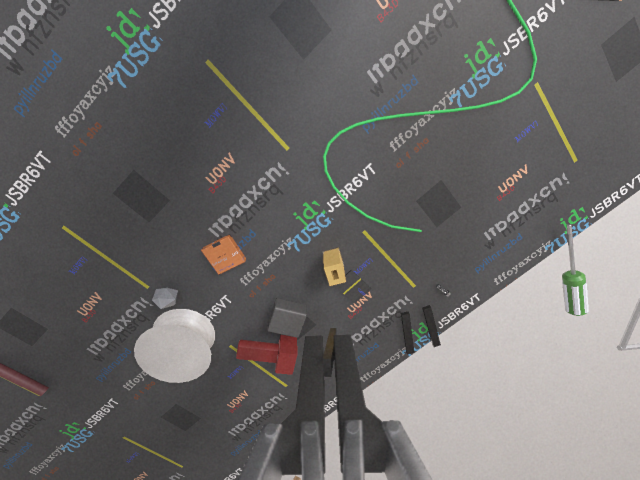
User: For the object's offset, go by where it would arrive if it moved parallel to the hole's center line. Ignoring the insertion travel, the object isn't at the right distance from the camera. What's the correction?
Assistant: Bring it closer to the camera.
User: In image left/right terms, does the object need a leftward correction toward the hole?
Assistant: No
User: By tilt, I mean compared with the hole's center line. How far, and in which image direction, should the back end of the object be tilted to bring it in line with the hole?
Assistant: 4° to the right
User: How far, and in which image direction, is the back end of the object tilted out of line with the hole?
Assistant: 4° to the left
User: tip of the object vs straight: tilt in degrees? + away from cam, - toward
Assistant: +25°
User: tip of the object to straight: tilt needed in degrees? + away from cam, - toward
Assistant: -25°
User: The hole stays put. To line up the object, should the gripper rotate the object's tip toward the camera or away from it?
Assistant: Rotate the tip 25° toward the camera.
